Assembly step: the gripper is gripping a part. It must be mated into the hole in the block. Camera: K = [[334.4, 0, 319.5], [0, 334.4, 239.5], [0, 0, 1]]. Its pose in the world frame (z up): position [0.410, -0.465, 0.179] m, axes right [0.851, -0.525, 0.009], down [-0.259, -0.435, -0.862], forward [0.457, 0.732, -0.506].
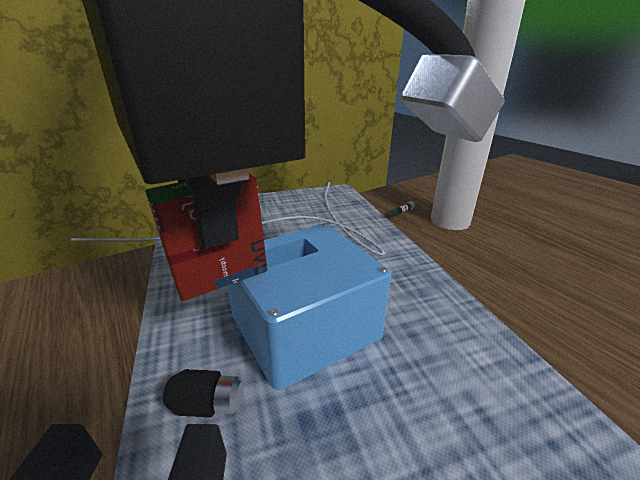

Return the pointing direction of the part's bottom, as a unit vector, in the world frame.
[0.04, 0.02, -1.00]
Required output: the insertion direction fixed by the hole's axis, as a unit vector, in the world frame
[0.00, 0.00, -1.00]
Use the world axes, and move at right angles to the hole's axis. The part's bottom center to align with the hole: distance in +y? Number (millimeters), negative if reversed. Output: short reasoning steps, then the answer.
Move right ≈ 36.3 mm, along [0.95, -0.31, 0.00]
Move away from the camera ≈ 18.4 mm, along [0.31, 0.95, 0.00]
y: 36.3 × -0.31 + 18.4 × 0.95 = 6.2 mm
Answer: +6.2
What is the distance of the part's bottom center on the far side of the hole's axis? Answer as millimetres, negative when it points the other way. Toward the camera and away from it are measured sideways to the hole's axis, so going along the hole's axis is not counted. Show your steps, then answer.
Bottom at (222, 276), hole at (278, 254)
Gap along the axis ≈ 1.3 mm
Pushed straight in, it lands at (222, 278)
Its miss has a component of 16.1 px toward the camera
Scale that way ≈ 0.88 px/mm
Offset = 16.1 / 0.88 = 18.3 mm
Answer: -18.3
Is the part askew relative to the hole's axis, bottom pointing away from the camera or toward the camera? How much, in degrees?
2° away
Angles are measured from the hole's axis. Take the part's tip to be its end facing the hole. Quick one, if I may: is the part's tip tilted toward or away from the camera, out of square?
Away
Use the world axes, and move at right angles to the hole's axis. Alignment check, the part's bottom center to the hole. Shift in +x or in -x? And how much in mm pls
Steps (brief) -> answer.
Move right ≈ 36.3 mm, along [0.95, -0.31, 0.00]
Move away from the camera ≈ 18.4 mm, along [0.31, 0.95, 0.00]
x: 36.3 × 0.95 + 18.4 × 0.31 = 40.2 mm
Answer: 40.2 mm +x
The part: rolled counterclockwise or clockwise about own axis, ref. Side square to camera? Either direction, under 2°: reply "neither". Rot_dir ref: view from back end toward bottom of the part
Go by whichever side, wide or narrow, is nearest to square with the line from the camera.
counterclockwise
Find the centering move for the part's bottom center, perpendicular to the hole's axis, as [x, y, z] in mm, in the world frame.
[40.2, 6.2, 0.0]
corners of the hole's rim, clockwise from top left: (235, 258), (304, 238), (319, 251), (246, 274)
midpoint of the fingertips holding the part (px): (211, 228)
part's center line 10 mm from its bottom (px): (219, 263)
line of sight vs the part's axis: 53°
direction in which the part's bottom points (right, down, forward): [0.01, 0.84, 0.54]
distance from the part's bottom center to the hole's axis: 40.6 mm
